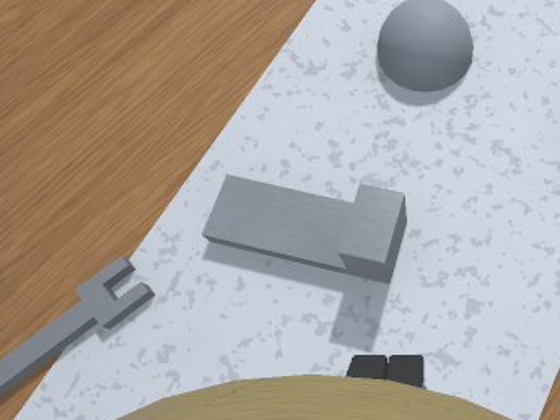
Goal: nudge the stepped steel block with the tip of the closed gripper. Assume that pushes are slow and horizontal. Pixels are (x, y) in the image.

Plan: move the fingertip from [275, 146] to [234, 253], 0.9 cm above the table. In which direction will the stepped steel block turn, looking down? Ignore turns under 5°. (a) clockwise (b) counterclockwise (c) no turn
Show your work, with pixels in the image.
In the image, it goes mostly down.
The center of mass is at [329, 229].
The push's line passes left of the center of mass.
Pushing down, left of the center of mass, turns it counterclockwise.
Answer: b
